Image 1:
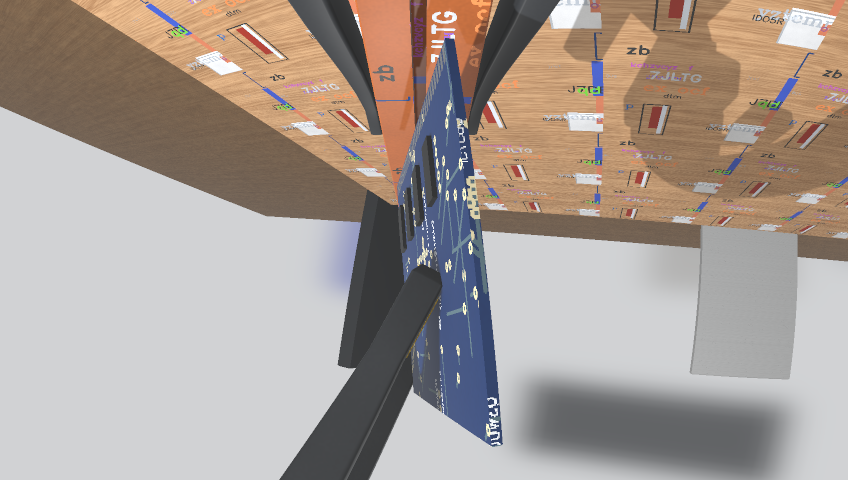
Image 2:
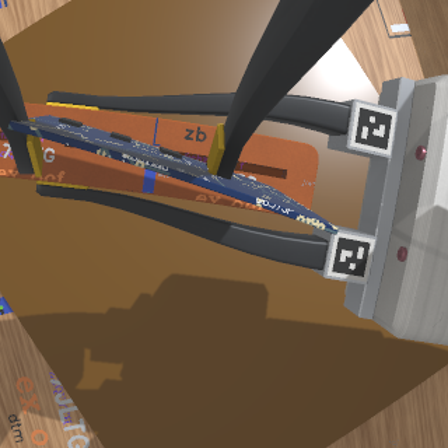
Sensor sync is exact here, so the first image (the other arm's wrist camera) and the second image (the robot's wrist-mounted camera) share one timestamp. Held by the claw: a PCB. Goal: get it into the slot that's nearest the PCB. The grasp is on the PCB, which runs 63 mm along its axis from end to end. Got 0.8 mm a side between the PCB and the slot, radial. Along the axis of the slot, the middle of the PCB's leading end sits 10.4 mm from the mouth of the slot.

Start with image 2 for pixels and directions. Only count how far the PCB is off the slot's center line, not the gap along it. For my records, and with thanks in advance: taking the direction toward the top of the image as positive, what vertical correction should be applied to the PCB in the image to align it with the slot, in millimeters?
-1.4 mm

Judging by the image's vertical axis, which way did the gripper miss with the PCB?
Up

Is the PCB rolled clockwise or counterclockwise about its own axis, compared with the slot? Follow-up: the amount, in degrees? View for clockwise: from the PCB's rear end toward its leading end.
Clockwise, 10 degrees

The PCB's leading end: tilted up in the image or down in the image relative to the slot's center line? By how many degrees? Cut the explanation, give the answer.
Up, 5 degrees

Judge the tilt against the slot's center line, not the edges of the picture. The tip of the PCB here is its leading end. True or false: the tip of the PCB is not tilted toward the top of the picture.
False

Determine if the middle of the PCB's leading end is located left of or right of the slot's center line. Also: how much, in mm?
Left, 5.1 mm

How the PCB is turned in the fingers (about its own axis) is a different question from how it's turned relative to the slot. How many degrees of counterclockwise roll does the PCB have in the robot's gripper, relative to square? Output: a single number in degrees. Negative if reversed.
-16

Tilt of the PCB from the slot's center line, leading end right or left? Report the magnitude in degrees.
Left, 1 degree

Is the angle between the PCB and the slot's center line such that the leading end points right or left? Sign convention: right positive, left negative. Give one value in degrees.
-1
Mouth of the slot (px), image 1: [419, 84]
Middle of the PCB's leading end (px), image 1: [416, 132]
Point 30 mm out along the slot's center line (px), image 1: [419, 206]
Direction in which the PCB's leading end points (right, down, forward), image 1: [-0.09, -0.97, 0.23]
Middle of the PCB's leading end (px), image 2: [161, 151]
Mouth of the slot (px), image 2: [177, 156]
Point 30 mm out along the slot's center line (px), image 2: [183, 155]
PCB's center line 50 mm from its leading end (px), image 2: [175, 168]
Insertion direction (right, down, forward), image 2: [0.02, -0.29, 0.96]
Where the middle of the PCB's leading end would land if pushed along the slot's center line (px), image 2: [160, 151]
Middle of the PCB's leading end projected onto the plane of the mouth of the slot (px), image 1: [417, 95]
